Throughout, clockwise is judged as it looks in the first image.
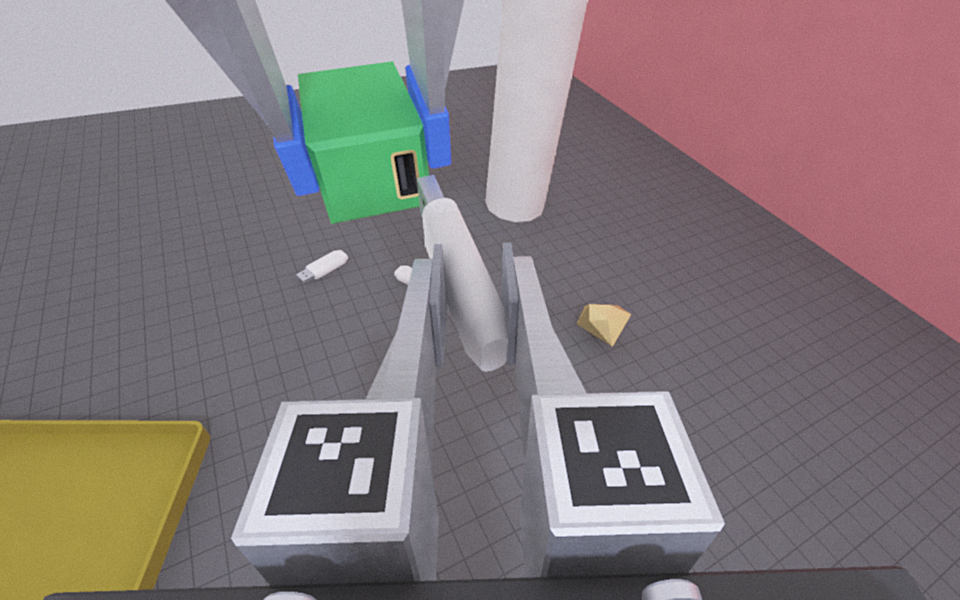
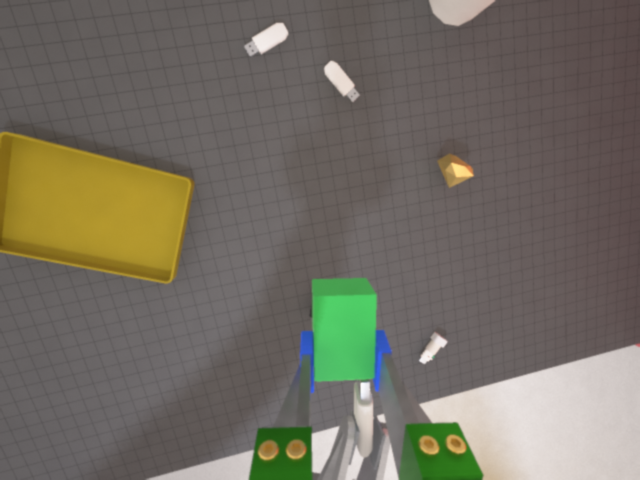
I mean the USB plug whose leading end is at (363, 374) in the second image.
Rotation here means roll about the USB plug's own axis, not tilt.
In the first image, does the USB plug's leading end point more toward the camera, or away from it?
away
